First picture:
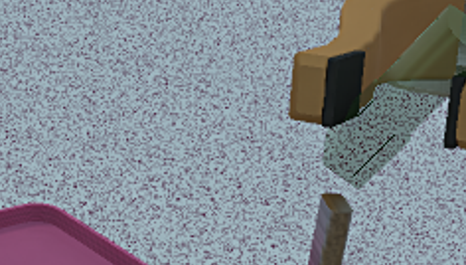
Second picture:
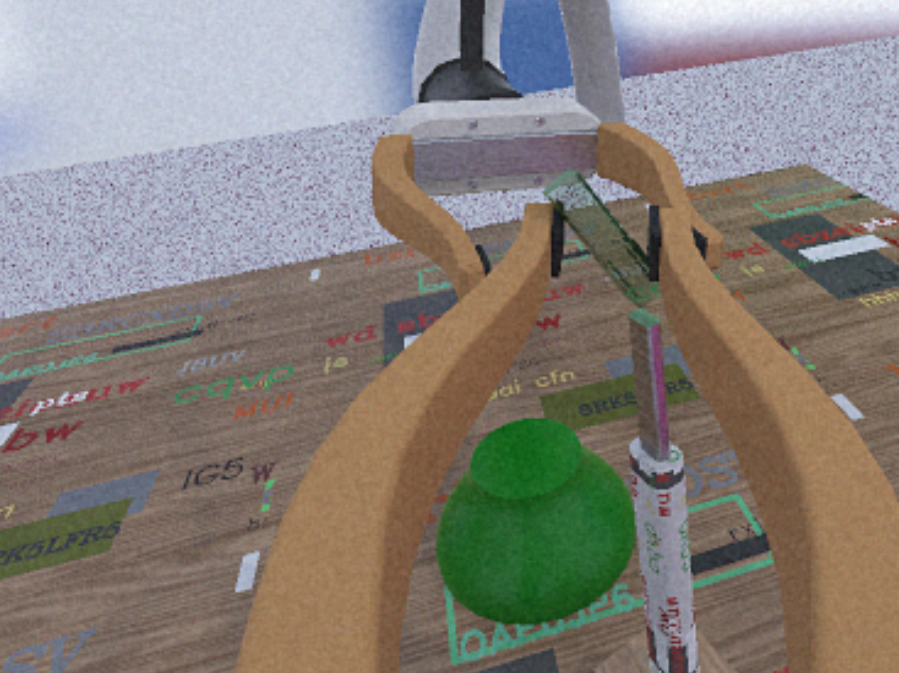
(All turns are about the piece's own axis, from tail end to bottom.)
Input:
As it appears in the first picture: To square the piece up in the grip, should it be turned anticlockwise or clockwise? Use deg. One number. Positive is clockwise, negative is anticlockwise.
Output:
23.5

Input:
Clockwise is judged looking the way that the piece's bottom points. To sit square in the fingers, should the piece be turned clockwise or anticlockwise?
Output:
Clockwise
